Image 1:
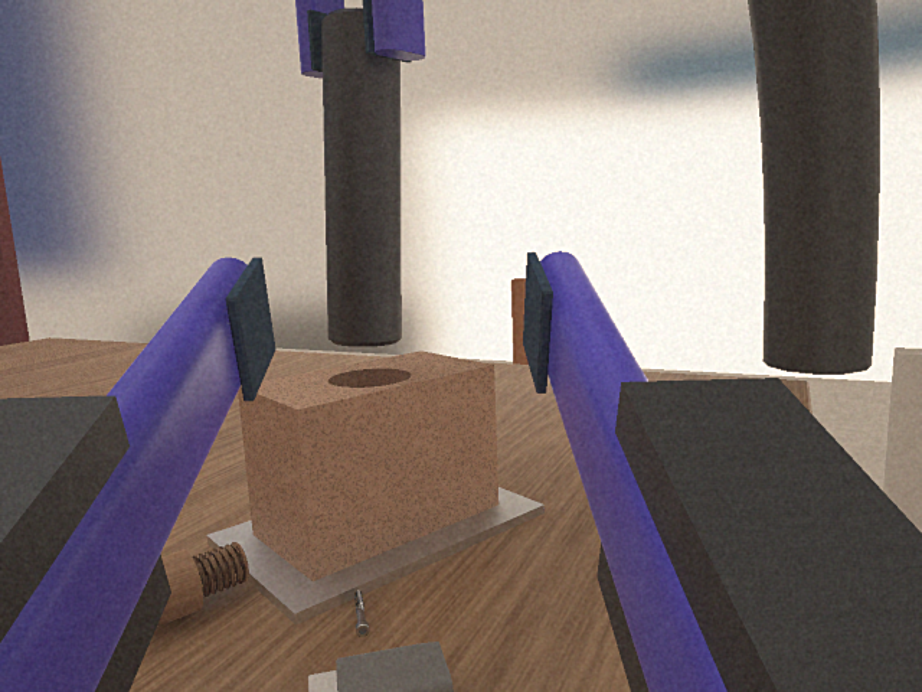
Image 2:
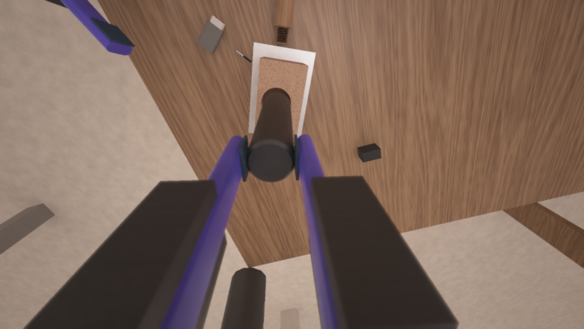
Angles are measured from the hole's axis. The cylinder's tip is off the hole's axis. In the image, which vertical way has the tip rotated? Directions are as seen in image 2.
Up

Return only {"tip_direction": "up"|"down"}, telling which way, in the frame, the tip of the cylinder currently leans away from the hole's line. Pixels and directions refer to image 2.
{"tip_direction": "up"}

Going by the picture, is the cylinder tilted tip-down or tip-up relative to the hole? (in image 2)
tip-up
